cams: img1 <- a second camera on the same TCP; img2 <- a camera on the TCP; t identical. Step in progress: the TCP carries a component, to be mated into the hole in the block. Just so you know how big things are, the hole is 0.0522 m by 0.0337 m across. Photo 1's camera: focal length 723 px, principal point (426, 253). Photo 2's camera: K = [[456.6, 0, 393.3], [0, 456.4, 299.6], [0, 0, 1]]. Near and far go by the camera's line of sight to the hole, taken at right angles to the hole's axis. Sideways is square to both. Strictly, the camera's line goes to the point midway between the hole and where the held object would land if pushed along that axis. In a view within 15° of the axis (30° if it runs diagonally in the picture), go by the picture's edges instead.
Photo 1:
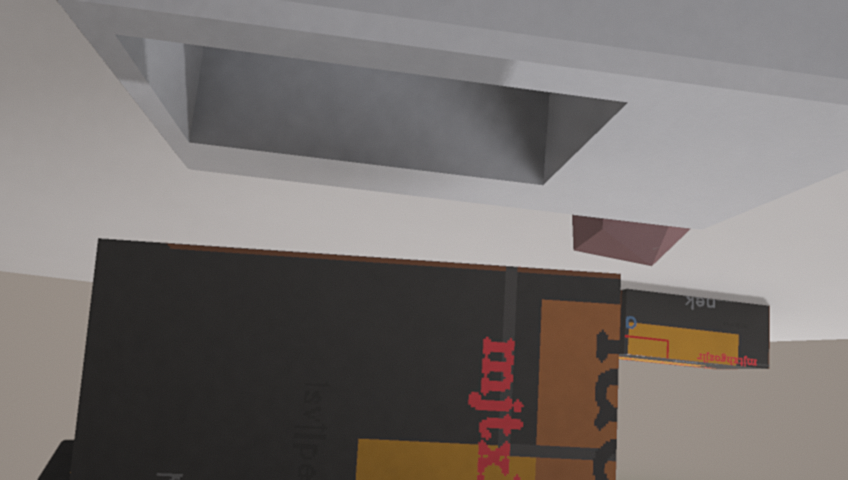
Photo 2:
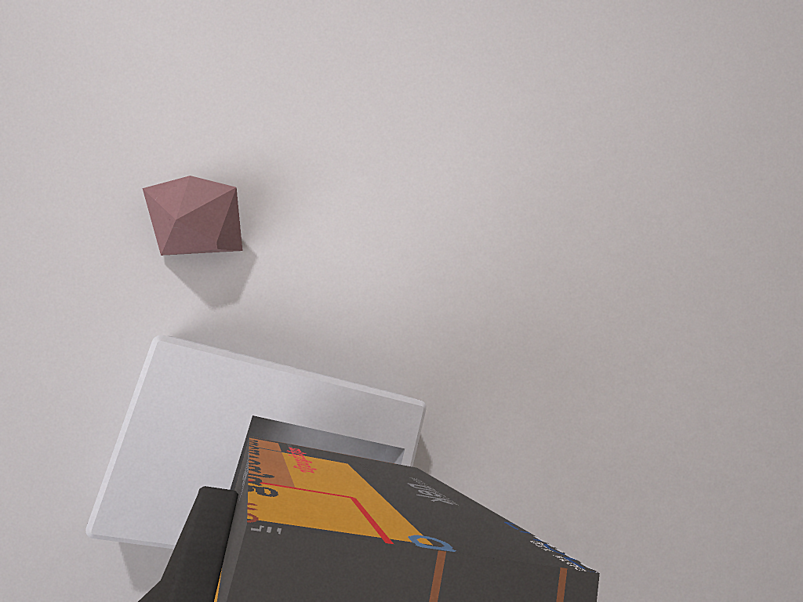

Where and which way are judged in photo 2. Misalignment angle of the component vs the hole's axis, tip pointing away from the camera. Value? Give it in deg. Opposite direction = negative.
3
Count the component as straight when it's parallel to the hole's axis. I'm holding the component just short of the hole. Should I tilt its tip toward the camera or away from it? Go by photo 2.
Toward the camera.
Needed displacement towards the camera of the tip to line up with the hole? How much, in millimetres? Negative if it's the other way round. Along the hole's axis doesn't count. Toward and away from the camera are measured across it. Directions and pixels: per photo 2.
1
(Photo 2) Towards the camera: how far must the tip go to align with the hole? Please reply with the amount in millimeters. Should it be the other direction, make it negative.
1
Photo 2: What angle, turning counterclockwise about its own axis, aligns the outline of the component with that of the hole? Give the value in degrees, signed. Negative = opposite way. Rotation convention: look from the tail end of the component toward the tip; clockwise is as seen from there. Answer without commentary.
-1
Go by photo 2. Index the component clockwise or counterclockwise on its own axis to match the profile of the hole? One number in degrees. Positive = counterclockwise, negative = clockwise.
-1
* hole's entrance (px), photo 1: (373, 125)
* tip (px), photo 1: (366, 272)
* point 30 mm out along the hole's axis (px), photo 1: (346, 369)
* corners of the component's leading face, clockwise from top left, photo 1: (97, 237), (621, 273), (543, 294), (183, 271)
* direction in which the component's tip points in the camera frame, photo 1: [0.06, -0.99, 0.13]
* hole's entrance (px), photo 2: (318, 485)
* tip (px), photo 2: (323, 510)
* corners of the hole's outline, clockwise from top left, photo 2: (252, 415), (404, 448), (380, 551), (218, 528)
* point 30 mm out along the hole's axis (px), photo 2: (337, 519)
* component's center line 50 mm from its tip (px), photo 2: (366, 591)
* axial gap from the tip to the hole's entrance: 19 mm
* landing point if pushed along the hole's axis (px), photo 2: (313, 490)
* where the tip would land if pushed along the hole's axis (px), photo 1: (383, 122)
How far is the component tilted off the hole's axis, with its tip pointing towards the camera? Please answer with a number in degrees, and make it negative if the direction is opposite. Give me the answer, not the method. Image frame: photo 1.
3
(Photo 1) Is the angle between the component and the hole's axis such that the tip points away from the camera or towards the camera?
towards
